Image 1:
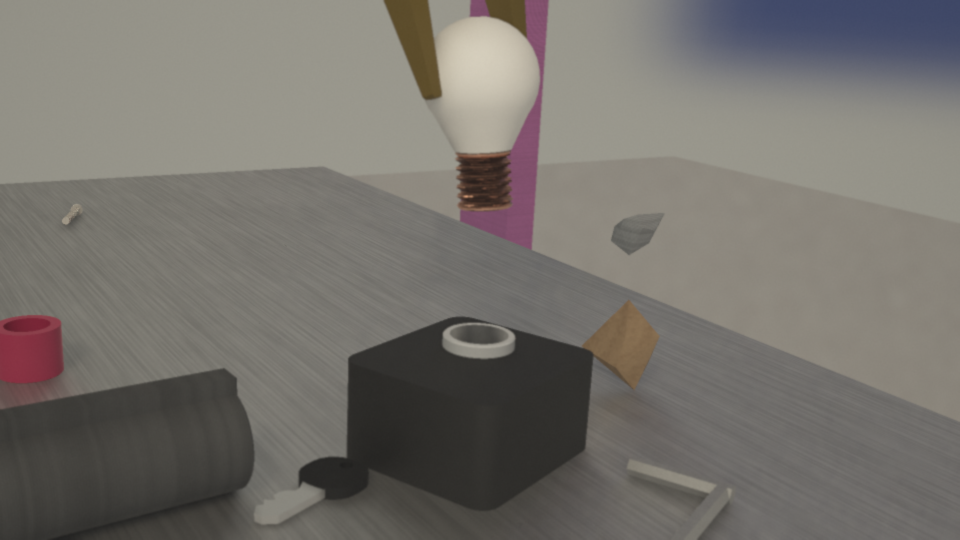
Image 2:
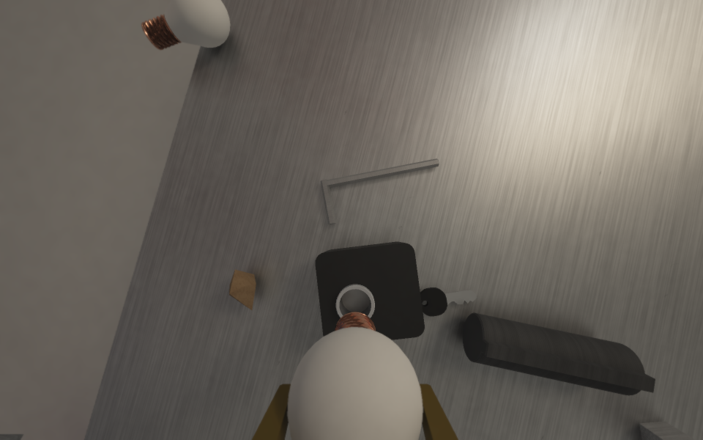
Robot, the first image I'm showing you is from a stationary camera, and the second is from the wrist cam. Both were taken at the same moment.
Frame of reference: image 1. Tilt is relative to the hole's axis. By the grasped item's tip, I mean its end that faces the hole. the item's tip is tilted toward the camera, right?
yes
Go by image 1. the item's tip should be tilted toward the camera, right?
no
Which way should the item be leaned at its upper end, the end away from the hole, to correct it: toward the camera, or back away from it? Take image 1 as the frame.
Toward the camera
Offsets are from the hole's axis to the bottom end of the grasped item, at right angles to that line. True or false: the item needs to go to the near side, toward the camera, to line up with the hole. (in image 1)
False
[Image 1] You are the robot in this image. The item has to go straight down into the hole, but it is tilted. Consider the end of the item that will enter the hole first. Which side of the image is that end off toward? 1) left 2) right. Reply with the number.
2
